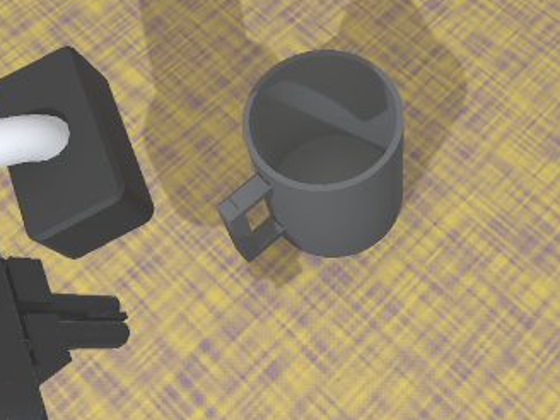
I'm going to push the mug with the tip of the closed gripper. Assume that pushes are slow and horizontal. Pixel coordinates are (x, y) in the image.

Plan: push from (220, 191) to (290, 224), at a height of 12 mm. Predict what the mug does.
It slides, and turns counterclockwise by about 20° (seen from above).
